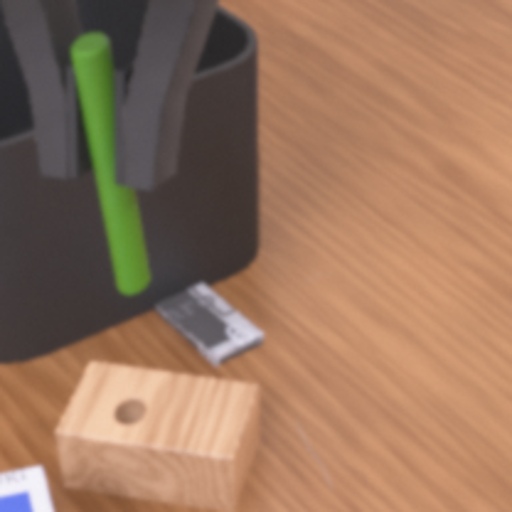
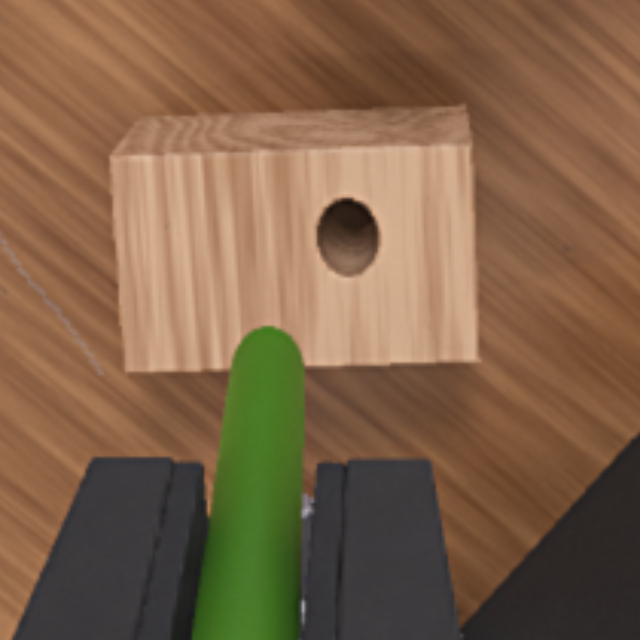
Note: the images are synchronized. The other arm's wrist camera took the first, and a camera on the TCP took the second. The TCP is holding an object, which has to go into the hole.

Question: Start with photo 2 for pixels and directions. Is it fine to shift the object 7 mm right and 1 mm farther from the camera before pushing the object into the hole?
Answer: No. Swing the object's back end 4 degrees left, pivoting on its leading end. Roll it 2 degrees counterclockwise, as seen from its back end. Then make that move, and slide it straight in.
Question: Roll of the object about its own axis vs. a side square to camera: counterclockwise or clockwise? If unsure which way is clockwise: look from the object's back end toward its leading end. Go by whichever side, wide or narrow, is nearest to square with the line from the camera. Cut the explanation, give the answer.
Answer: counterclockwise
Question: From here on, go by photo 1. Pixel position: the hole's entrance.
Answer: (130, 410)
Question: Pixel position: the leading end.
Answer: (134, 284)
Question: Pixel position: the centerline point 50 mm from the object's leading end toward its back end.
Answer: (97, 85)
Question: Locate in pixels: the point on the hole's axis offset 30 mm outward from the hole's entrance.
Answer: (119, 320)
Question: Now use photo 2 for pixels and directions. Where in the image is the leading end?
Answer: (268, 370)
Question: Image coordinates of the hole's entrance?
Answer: (347, 238)
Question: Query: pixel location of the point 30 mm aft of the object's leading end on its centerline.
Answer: (253, 547)
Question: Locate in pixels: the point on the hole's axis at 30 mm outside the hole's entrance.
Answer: (335, 335)
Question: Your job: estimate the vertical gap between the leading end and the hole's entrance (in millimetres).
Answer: 44 mm
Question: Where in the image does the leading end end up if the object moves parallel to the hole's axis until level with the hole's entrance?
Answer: (303, 221)
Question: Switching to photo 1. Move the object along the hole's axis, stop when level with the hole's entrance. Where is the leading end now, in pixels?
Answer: (148, 420)
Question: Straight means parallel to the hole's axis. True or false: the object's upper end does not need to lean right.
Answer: false
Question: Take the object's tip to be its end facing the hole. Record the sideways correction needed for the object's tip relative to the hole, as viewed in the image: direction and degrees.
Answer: Left, 4°
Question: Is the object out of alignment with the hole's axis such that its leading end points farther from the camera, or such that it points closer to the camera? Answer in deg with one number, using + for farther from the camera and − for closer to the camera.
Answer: -1
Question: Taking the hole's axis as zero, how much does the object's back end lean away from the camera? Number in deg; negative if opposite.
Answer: +1
